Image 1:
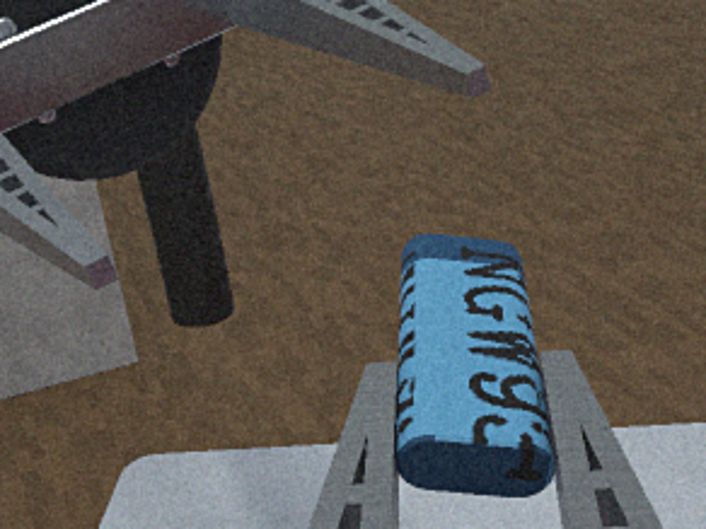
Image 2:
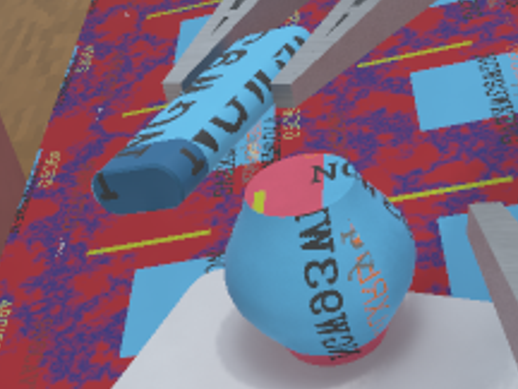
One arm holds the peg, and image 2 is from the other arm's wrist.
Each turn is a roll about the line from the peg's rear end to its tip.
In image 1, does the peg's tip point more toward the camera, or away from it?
away
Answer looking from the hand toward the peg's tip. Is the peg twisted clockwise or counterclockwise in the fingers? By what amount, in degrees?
clockwise, 11°
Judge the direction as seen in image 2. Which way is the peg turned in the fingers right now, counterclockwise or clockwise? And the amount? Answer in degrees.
counterclockwise, 11°
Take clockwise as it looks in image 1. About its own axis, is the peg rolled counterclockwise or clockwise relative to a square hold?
clockwise
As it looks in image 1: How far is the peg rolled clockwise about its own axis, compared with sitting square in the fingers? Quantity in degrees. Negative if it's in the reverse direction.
11
